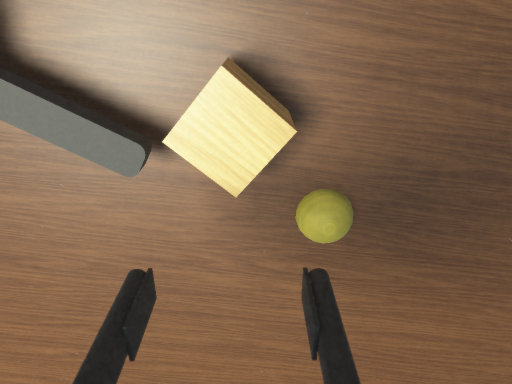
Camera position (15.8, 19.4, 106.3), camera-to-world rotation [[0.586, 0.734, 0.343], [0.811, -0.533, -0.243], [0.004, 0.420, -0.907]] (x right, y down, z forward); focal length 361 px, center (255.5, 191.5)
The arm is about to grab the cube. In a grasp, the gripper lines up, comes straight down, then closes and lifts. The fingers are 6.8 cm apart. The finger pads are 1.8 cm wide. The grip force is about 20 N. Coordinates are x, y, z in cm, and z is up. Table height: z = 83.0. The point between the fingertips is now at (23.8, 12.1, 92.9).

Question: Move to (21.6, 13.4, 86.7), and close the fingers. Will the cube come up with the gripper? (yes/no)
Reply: no

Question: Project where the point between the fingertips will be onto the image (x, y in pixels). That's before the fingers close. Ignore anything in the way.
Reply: (229, 179)

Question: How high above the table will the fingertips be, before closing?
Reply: 3.7 cm

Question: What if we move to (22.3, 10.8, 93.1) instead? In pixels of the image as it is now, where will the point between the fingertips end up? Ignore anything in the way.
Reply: (185, 277)

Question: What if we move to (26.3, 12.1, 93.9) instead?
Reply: (259, 331)

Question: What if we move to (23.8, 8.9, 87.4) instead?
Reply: (192, 250)

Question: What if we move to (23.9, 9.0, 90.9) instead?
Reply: (185, 286)
